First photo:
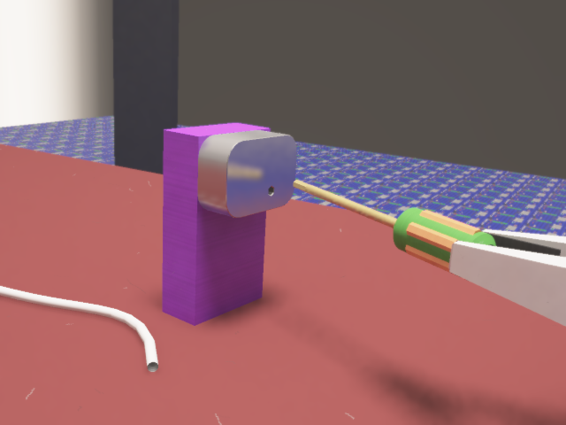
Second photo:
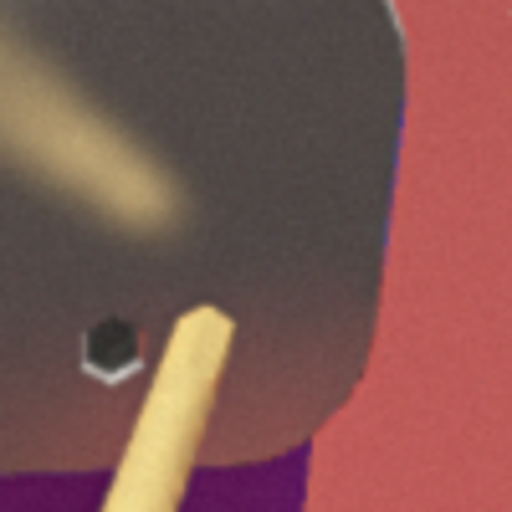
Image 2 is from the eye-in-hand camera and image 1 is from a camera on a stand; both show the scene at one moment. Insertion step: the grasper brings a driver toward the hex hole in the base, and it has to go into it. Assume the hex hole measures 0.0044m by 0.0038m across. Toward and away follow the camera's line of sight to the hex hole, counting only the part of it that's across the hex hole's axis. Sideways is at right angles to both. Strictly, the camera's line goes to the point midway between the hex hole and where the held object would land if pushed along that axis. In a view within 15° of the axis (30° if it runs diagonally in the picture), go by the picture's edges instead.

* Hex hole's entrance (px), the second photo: (113,348)
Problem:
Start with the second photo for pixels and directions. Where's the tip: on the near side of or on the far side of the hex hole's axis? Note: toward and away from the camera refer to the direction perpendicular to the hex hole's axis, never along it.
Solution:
Near side
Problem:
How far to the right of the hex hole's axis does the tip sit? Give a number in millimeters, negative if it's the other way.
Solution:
6.4
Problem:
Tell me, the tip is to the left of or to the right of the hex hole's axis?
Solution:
Right
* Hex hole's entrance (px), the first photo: (271,190)
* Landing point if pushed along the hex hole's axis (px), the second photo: (185,277)
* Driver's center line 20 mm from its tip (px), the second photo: (157,463)
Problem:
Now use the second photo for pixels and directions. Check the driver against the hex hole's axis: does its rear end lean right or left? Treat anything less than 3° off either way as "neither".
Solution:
Left
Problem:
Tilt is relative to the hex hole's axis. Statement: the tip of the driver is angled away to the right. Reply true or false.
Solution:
true
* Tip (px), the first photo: (295,183)
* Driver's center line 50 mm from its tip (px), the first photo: (366,212)
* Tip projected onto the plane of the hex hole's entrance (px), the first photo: (278,179)
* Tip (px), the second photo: (205,334)
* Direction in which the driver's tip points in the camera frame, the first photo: [-0.58, -0.27, 0.77]
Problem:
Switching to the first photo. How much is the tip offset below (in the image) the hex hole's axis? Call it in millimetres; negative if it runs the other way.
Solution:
-6.1
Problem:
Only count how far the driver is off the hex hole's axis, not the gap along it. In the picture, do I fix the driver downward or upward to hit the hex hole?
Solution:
Fix it downward in the picture.
